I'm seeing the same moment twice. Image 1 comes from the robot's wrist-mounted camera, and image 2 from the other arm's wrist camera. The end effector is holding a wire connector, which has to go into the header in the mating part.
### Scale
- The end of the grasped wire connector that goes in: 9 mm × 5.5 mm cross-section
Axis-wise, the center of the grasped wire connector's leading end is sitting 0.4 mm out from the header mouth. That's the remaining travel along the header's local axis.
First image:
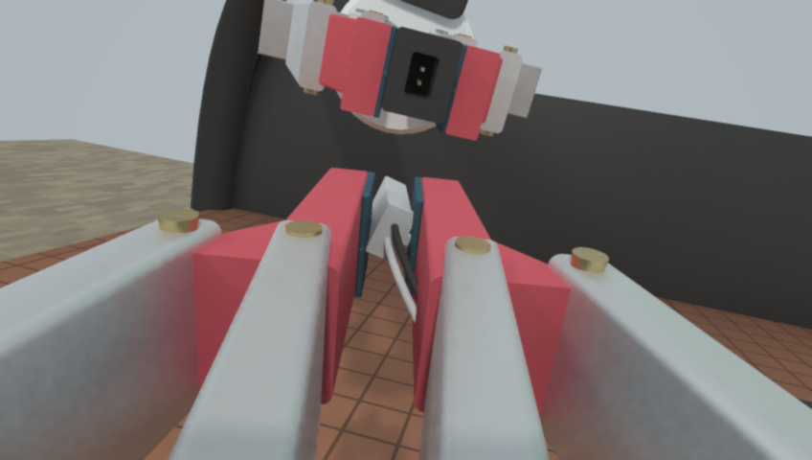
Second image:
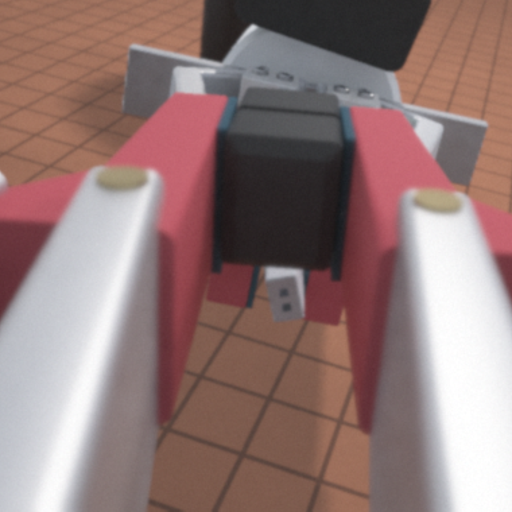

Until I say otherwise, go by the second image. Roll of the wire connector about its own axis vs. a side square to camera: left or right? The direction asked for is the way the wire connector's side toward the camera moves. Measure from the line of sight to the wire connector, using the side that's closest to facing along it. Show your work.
Across its tip, its midline runs from [269, 302] to [300, 297]
Square to the camera, that would run from [269, 299] to [300, 300]
So it's rolled about 11° left
So: left
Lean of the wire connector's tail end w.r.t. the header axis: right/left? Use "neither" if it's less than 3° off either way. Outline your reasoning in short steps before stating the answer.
Tip at [285, 300]
10 mm back along its center line: [285, 271]
If it were straight, that would be at [287, 272]
The difference has a component of 2.3 px left
At about 5.36 px/mm, that's 2.3 / 5.36 = 0.4 mm
Its tail end leans asin(0.4 / 10) = 2° that way, so its tip points right
So: neither
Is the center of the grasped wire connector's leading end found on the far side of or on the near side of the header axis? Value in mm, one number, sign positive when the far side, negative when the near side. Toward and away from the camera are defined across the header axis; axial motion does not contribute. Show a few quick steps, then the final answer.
Tip at [285, 300], header at [288, 145]
Gap along the axis ≈ 0.4 mm
Pushed straight in, it lands at [284, 301]
Its miss has a component of 154.7 px to the far side
Scale that way ≈ 5.48 px/mm
Offset = 154.7 / 5.48 = 28.2 mm
So: 28.2
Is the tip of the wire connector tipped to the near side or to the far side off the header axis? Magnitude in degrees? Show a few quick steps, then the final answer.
Tip at [285, 300]
10 mm back along its center line: [285, 271]
If it were straight, that would be at [287, 272]
The difference has a component of 1.1 px to the near side
At about 4.74 px/mm, that's 1.1 / 4.74 = 0.2 mm
Its tail end leans asin(0.2 / 10) = 1° that way, so its tip points to the far side
So: far side, 1°
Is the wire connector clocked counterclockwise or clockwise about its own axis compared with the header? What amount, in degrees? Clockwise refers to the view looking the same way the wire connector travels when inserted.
clockwise, 14°
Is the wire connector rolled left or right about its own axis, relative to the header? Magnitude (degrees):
left, 14°
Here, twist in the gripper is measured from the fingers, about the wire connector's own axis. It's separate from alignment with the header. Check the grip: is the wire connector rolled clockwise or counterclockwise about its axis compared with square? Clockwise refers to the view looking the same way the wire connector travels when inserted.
clockwise
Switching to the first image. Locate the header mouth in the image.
[421, 76]
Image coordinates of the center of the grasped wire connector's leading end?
[387, 197]
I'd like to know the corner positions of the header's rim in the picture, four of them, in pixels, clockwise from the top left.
[412, 50], [440, 57], [429, 101], [403, 95]
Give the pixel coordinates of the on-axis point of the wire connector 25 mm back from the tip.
[391, 233]
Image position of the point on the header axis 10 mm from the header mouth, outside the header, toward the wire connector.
[423, 80]
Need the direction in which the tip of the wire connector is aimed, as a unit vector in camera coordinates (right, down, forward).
[-0.08, -0.34, 0.94]
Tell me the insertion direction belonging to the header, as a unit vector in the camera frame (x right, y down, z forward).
[-0.04, -0.36, 0.93]
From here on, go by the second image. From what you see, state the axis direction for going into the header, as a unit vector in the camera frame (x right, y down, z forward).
[0.01, 0.37, -0.93]
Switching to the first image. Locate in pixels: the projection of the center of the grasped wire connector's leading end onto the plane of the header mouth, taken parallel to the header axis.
[387, 196]
